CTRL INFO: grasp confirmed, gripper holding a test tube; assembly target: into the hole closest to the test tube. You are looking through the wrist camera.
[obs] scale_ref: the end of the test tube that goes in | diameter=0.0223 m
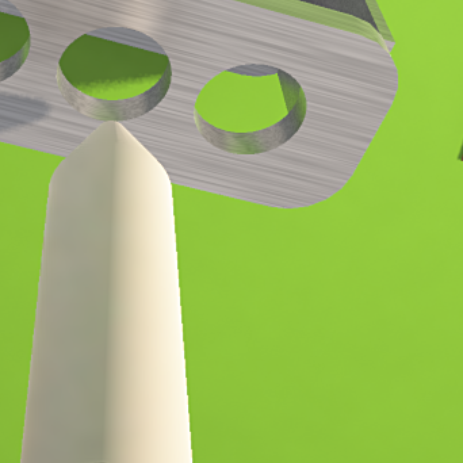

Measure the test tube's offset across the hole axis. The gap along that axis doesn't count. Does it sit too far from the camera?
Yes.

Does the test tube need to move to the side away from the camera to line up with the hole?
No

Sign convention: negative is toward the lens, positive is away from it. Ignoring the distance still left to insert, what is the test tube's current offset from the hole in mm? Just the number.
6

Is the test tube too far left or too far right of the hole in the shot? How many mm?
Left, 1 mm

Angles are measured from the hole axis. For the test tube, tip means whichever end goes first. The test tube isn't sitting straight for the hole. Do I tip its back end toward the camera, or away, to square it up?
Away

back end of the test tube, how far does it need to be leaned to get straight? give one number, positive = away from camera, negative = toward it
+5°
